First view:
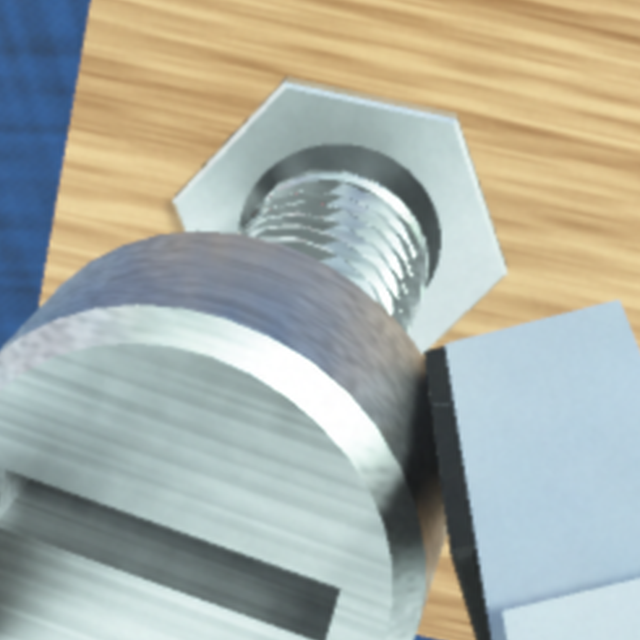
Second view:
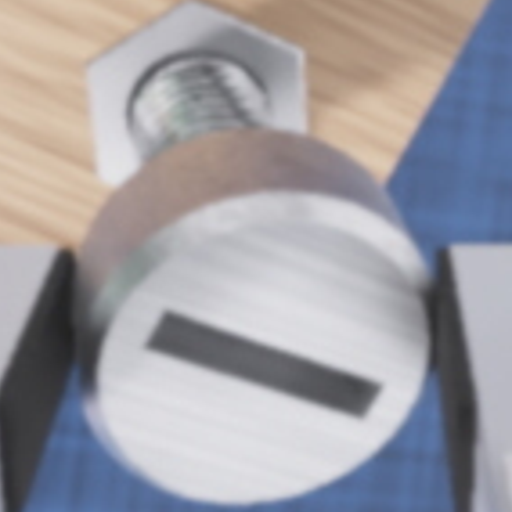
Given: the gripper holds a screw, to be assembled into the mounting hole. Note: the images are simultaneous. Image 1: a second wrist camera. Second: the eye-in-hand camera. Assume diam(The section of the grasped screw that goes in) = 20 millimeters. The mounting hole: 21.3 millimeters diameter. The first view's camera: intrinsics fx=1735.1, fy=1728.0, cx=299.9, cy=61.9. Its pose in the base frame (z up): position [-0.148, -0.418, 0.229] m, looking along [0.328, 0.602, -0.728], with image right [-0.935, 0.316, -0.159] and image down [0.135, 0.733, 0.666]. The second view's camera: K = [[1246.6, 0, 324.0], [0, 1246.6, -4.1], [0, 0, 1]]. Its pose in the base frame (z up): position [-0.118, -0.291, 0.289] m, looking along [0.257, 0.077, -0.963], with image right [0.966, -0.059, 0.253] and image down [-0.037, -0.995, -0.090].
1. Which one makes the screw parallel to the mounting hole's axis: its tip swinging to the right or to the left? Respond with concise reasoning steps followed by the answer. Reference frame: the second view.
Tip at [199, 119]
50 mm back along its center line: [256, 324]
If it were straight, that would be at [183, 311]
The difference has a component of 74.7 px to the right
At about 9.43 px/mm, that's 74.7 / 9.43 = 7.9 mm
Its rear end leans asin(7.9 / 50) = 9° that way, so its tip points to the left
Final answer: Right
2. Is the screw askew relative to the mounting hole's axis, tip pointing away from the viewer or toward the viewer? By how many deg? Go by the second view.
Toward, 2°
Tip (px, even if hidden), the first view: [338, 256]
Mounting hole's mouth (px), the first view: [339, 239]
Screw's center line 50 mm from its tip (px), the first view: [193, 504]
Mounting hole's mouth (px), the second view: [198, 116]
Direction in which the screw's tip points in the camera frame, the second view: [-0.21, -0.35, 0.91]
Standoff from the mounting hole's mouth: 2.6 mm
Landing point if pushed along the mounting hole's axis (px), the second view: [199, 111]
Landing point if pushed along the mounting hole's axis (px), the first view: [339, 246]
